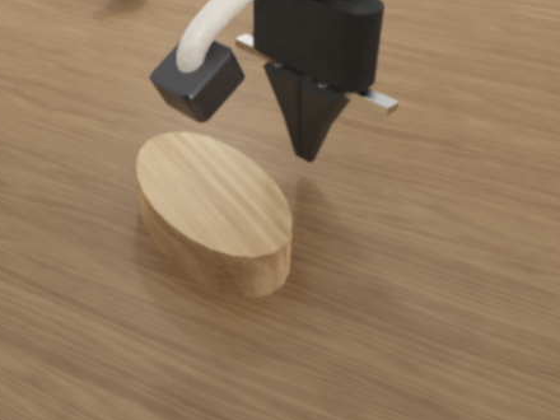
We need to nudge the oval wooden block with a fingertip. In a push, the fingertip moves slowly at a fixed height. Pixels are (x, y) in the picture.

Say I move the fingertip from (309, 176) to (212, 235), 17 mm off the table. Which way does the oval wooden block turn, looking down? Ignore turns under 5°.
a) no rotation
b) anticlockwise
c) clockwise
c
